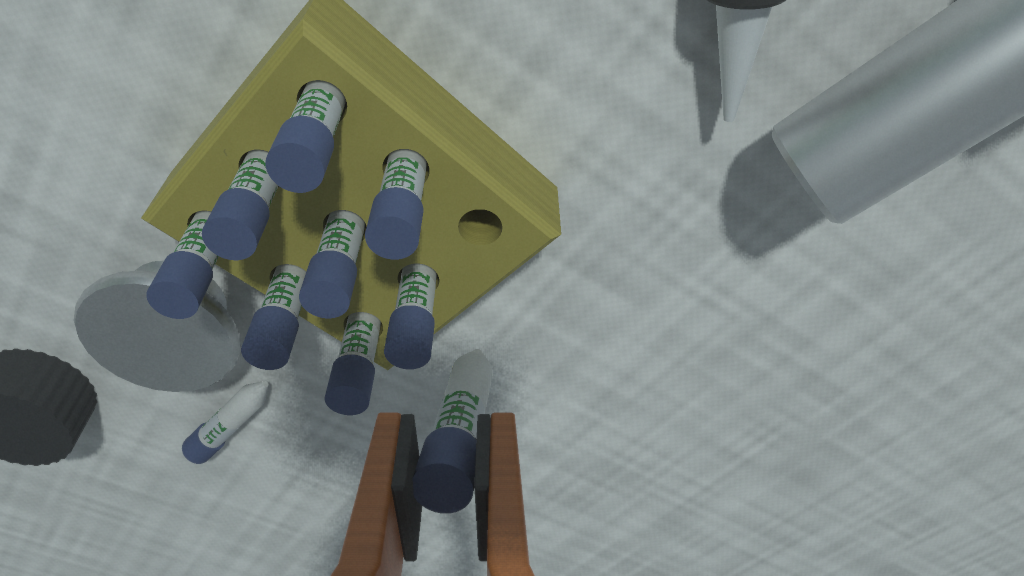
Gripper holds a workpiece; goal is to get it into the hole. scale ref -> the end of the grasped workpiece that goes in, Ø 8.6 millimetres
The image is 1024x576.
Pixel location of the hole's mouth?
[480, 227]
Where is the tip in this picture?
[477, 353]
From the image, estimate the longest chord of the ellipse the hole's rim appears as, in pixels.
44 px
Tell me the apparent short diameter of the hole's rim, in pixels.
36 px
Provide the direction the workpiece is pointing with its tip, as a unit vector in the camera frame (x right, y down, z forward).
[0.09, -0.42, 0.91]
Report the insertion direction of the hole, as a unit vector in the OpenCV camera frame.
[0.00, -0.65, 0.76]
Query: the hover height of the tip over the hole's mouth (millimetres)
26 mm
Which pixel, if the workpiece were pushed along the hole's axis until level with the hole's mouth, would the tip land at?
[481, 277]
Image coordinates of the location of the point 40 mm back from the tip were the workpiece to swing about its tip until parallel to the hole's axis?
[469, 513]
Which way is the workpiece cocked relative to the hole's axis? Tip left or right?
right
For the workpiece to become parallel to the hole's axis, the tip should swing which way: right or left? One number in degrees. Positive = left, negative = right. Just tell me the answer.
+6
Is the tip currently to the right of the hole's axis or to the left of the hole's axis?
right
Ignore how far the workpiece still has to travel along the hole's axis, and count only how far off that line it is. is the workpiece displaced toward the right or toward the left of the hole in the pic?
toward the right
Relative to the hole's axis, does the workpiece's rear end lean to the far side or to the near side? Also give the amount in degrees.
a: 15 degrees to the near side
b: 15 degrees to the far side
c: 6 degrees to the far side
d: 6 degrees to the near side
a
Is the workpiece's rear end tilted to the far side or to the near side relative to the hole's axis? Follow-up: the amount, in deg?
near side, 15 degrees
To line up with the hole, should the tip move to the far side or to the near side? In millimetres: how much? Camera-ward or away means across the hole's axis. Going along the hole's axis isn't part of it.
near side, 15 mm
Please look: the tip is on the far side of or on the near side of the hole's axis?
far side
